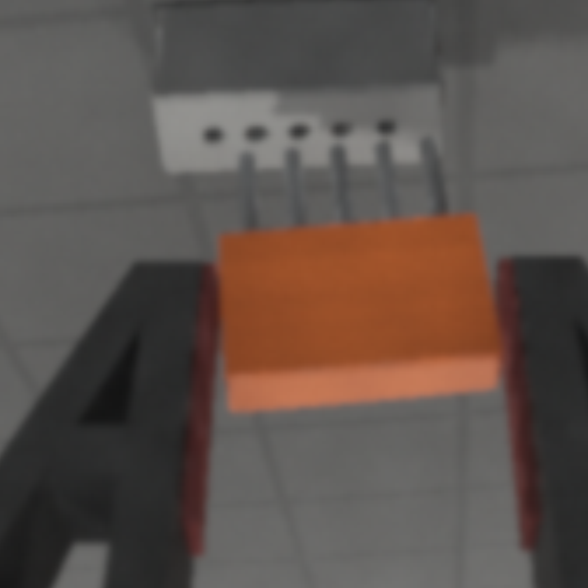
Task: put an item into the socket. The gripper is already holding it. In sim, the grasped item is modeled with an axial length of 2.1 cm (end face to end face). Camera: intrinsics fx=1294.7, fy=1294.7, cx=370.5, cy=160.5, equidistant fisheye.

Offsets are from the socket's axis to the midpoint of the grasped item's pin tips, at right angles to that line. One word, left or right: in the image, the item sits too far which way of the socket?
right

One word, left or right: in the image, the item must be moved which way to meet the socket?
left

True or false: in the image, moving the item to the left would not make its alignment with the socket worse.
True

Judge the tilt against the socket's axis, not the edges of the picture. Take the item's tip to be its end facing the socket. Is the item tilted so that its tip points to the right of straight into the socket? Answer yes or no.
no

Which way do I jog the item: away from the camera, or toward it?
away
